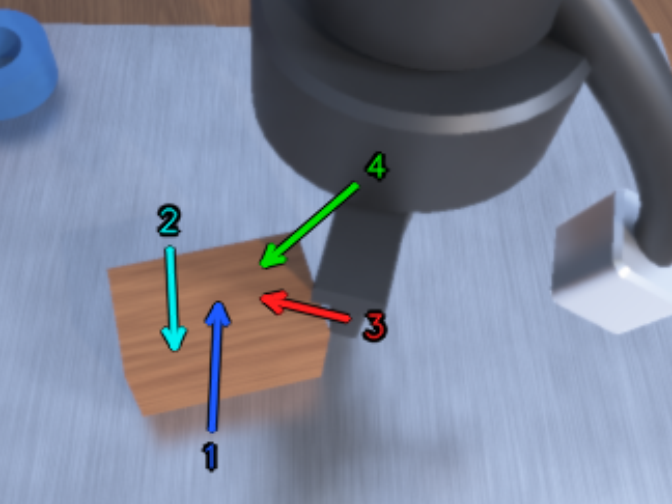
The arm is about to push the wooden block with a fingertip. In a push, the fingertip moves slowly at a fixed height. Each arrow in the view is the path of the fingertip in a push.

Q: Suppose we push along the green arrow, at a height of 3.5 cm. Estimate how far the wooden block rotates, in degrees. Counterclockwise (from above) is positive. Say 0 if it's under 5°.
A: 0
